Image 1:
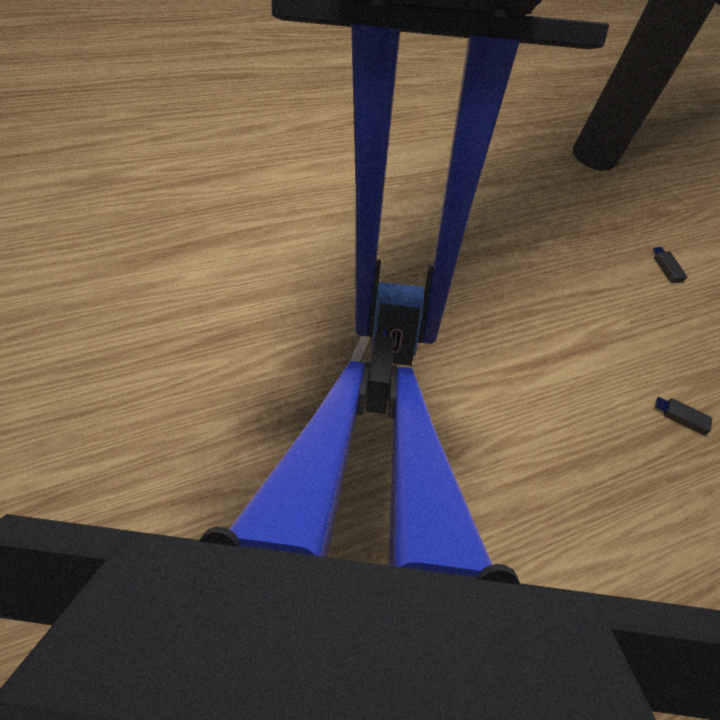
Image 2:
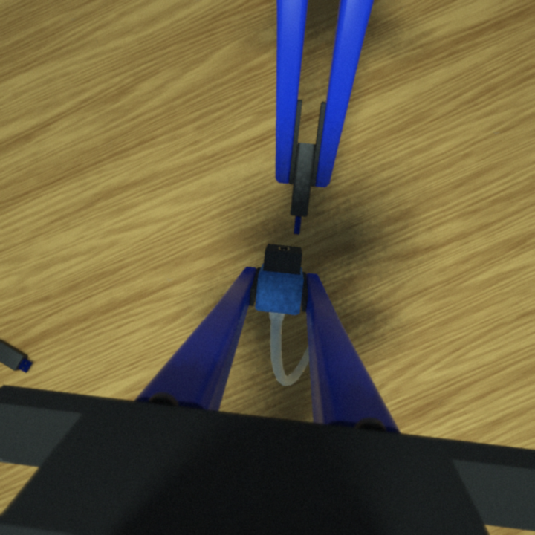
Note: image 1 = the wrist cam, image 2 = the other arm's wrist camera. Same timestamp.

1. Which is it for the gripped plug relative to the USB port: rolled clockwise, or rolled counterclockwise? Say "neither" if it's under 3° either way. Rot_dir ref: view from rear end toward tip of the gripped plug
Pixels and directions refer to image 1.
neither
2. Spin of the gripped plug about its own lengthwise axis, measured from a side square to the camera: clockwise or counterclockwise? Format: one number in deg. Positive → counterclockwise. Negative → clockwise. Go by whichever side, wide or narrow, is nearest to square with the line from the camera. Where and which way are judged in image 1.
0
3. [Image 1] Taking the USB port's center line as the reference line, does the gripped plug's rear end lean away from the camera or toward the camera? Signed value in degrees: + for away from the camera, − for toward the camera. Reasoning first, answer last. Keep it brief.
If it were straight, the gripped plug would be seen about 32° from end-on
It's seen about 31° from end-on
Its rear end leans 32 - 31 = 1° toward the camera, so its tip points away from the camera
Answer: -1
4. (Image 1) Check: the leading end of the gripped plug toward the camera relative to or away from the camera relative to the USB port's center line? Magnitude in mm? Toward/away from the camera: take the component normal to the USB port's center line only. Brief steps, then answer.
Image 1: tip at x=384, y=339, USB port at x=395, y=340
Image 2: tip at x=296, y=233, USB port at x=284, y=248
Let g be the gap along the axis, d the offset away from image 1's camera, and s the offset to the right in image 1
s ≈ -4.1 mm
In image 1 it looks -0.1 mm out along the axis: 0.52 g + 0.85 d + 0.02 s = -0.1
In image 2 it looks 6.4 mm out along the axis: 0.99 g + 0.14 d = 6.4
Solving: g = 7.1 mm, d = -4.4 mm
Answer: Toward, 4.4 mm
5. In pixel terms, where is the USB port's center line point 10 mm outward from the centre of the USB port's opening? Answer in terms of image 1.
x=394, y=355
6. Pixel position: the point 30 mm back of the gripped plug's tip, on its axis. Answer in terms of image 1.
x=378, y=391
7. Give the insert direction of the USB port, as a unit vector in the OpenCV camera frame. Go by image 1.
[0.10, -0.55, 0.83]
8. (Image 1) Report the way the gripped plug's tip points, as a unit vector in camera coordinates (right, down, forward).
[0.10, -0.55, 0.83]
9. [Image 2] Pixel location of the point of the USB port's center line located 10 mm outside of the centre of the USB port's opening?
x=286, y=223
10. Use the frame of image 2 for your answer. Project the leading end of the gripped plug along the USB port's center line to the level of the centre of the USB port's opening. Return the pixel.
x=294, y=251
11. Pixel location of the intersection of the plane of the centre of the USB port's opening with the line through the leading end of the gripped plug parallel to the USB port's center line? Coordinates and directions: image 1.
x=385, y=329
